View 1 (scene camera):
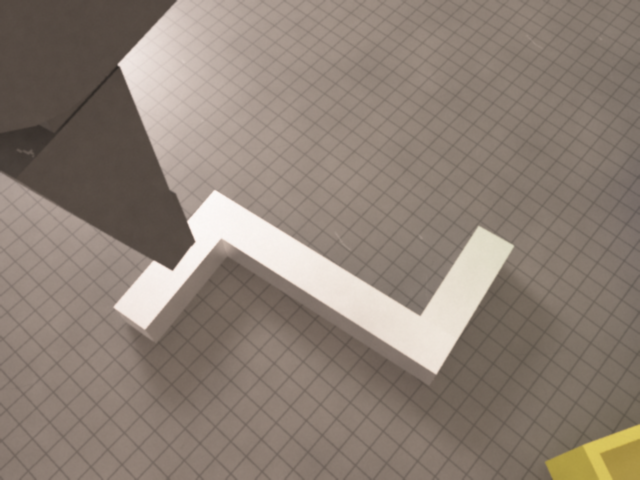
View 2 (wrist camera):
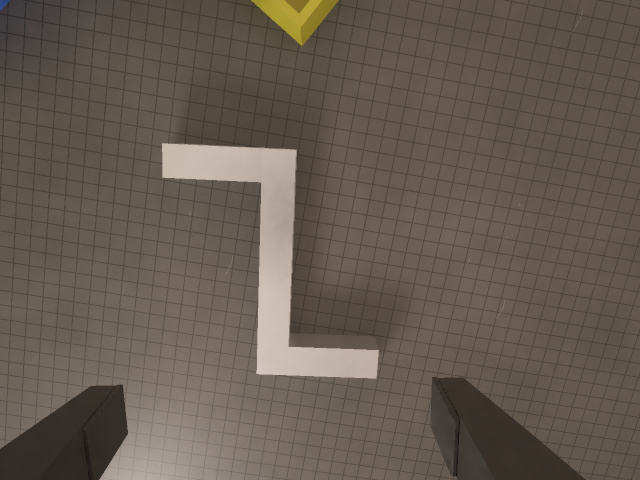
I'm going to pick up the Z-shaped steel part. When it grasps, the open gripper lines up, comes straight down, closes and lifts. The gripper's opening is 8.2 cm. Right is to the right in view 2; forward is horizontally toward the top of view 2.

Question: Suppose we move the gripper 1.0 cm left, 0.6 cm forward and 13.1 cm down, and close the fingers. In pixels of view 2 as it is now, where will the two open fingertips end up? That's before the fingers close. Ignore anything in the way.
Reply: (199, 264) and (352, 261)

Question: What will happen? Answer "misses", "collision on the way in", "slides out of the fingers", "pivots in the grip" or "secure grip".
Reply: secure grip

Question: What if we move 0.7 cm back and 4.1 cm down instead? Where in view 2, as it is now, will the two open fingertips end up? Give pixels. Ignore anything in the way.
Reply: (171, 362) and (402, 356)
